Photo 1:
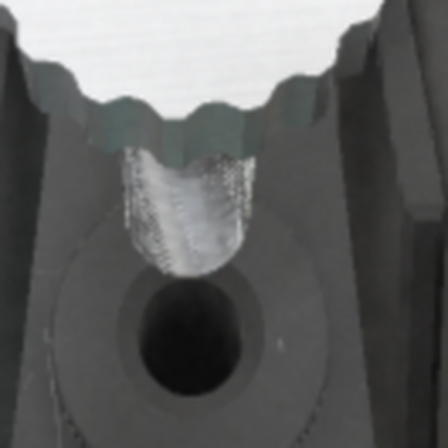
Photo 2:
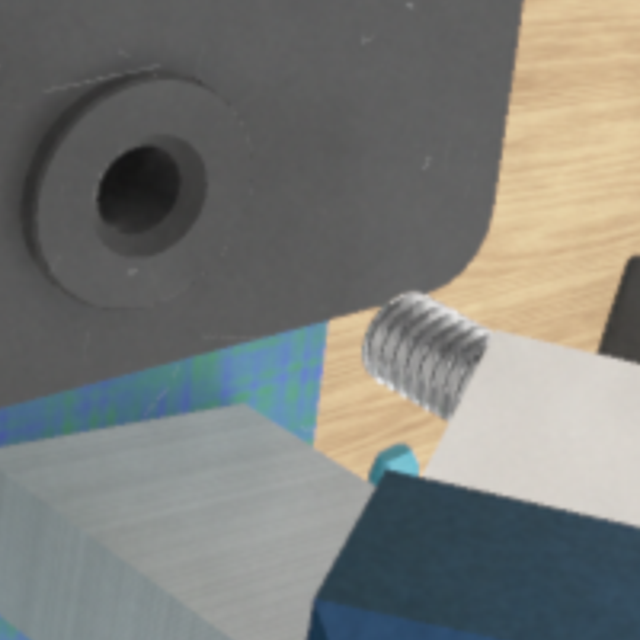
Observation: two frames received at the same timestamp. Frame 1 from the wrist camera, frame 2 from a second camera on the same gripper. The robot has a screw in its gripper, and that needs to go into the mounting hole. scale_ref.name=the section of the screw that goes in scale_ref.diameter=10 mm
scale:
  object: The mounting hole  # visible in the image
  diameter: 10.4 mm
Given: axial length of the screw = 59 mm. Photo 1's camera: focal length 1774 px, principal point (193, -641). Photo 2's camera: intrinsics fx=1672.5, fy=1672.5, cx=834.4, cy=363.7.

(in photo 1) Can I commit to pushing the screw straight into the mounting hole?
Yes. It's lined up and straight, so slide it straight in.
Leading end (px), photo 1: (188, 211)
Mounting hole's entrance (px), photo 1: (190, 331)
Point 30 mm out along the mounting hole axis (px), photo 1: (190, 244)
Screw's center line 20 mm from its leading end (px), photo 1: (187, 128)
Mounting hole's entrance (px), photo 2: (150, 196)
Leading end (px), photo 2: (397, 335)
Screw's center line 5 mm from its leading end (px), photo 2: (433, 355)
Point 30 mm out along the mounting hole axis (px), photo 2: (335, 301)
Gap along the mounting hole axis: 3.9 cm
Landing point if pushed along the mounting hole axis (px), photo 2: (151, 195)
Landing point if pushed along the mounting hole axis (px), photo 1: (188, 331)
